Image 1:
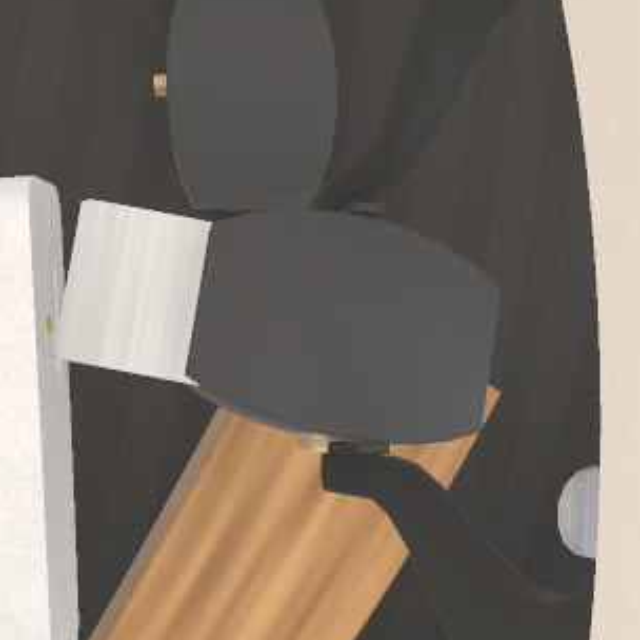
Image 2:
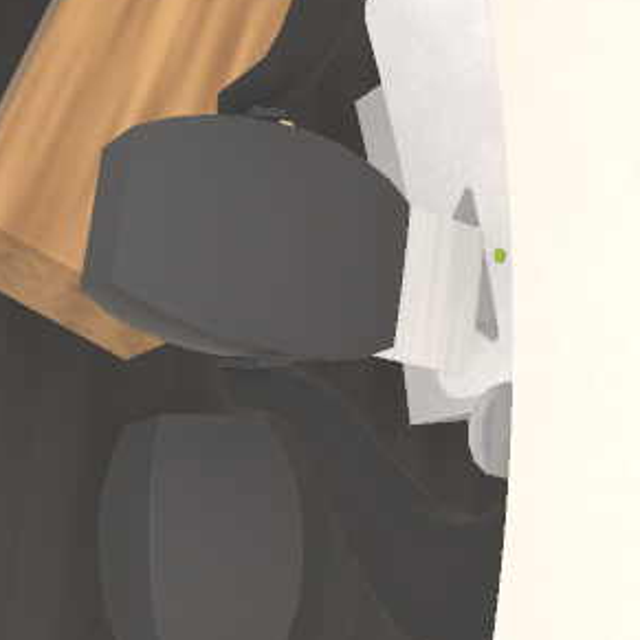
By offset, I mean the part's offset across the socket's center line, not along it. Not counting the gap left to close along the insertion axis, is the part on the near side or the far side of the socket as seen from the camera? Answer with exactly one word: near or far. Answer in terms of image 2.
near

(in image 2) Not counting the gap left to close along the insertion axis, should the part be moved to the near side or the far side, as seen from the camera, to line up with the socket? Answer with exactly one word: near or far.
far

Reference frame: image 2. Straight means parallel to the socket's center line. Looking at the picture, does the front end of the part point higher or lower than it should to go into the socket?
lower

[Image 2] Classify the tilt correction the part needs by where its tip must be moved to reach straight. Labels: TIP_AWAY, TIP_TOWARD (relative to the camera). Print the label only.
TIP_AWAY

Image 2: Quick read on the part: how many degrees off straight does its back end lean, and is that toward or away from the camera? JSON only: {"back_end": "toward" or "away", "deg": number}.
{"back_end": "away", "deg": 8}

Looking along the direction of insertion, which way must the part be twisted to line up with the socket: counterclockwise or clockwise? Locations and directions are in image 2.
counterclockwise

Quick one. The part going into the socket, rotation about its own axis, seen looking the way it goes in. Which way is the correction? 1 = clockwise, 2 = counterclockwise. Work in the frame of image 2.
2

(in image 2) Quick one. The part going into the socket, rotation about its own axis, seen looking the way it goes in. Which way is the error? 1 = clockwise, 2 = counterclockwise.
1

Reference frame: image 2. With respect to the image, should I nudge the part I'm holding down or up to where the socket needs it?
up

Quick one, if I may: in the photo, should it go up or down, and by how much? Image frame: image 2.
Up, 5.0 mm

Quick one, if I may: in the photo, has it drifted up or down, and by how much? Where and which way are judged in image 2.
Down, 5.0 mm
